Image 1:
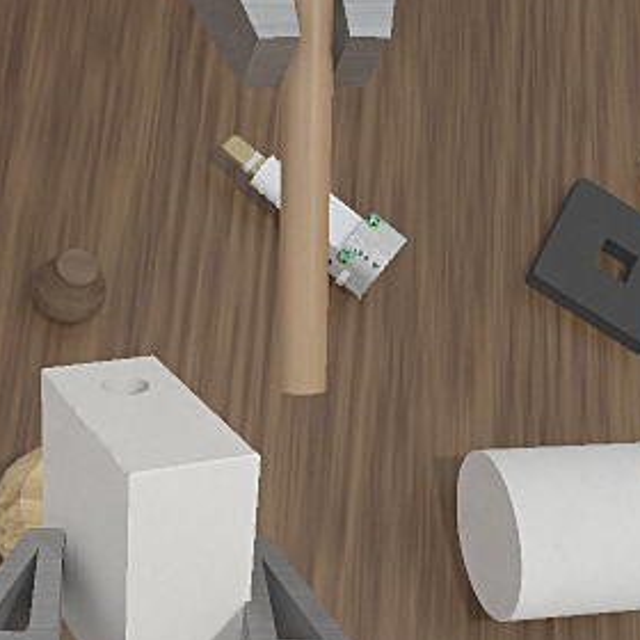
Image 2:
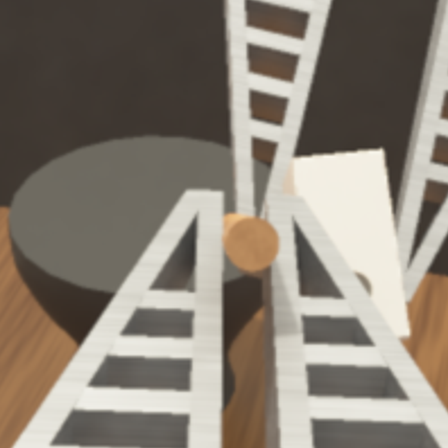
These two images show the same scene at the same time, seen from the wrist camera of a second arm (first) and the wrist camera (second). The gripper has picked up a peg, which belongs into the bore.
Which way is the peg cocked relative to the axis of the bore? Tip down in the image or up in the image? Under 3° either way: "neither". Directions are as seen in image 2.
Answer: up
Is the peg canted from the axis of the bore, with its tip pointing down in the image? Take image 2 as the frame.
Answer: no
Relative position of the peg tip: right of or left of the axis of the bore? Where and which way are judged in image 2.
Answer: left
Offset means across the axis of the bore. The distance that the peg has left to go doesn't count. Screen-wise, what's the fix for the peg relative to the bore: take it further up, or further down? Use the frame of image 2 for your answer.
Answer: Take it further down on the screen.
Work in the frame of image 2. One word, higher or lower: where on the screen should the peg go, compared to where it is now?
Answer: lower
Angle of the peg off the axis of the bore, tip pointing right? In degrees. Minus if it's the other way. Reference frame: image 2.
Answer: 1
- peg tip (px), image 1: [301, 389]
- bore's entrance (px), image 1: [125, 385]
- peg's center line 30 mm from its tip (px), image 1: [306, 87]
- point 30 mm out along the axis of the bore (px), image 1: [130, 94]
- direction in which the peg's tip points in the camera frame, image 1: [0.01, 0.96, 0.27]
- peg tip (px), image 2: [233, 231]
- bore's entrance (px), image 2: [353, 290]
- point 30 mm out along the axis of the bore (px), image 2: [389, 252]
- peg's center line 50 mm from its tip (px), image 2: [248, 241]
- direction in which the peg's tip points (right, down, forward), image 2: [-0.07, 0.03, 1.00]
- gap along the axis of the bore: 1.4 mm
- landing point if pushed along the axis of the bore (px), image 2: [233, 233]
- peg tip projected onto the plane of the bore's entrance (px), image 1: [300, 402]
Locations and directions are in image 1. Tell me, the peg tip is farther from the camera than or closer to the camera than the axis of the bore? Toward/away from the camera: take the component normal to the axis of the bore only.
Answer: closer
